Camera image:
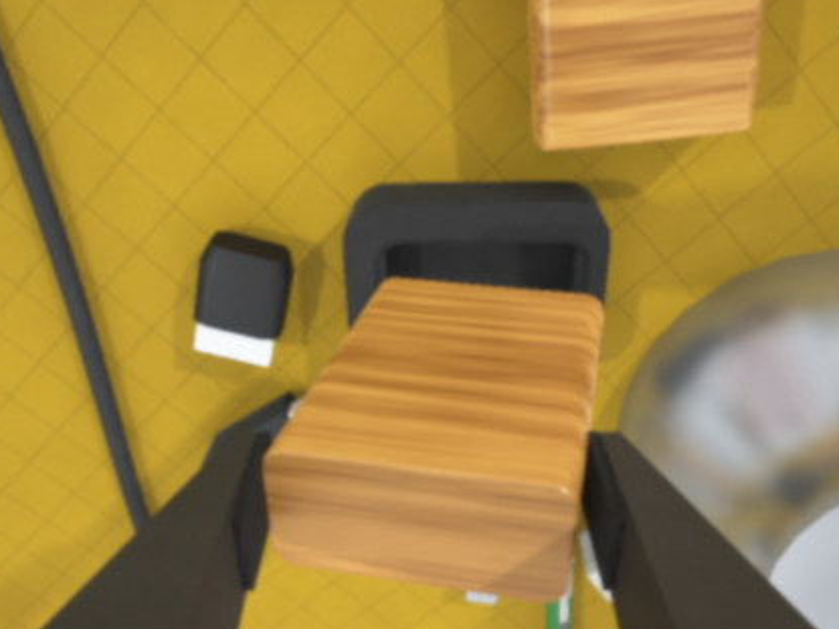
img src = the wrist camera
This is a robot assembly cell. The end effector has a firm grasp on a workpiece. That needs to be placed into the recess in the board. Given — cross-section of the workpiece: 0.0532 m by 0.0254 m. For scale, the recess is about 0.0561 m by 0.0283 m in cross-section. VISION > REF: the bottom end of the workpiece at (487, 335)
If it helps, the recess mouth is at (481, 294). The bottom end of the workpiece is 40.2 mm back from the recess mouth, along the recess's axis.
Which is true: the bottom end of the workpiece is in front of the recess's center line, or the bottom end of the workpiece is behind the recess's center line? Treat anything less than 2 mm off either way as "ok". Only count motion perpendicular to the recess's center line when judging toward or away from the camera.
In front

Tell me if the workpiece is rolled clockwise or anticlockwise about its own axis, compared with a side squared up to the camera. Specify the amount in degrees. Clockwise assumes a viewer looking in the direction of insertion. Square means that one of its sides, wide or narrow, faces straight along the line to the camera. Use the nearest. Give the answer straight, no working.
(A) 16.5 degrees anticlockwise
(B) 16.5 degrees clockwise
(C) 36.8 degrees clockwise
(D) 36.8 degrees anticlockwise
A

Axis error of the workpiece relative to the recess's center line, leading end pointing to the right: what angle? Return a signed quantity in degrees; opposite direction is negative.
+11.0

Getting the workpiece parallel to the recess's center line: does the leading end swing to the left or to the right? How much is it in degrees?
Left, 11.0 degrees

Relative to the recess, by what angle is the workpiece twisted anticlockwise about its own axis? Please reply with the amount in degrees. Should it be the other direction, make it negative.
-1.1

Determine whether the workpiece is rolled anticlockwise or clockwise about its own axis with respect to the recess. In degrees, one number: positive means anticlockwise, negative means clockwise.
-1.1
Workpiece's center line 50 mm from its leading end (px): (444, 449)
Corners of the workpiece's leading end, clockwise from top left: (379, 277), (603, 297), (591, 391), (383, 369)
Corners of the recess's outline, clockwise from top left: (379, 246), (585, 244), (577, 339), (384, 340)
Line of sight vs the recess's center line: 22.9 degrees
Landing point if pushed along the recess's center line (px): (483, 272)
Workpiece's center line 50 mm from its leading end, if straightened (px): (494, 450)
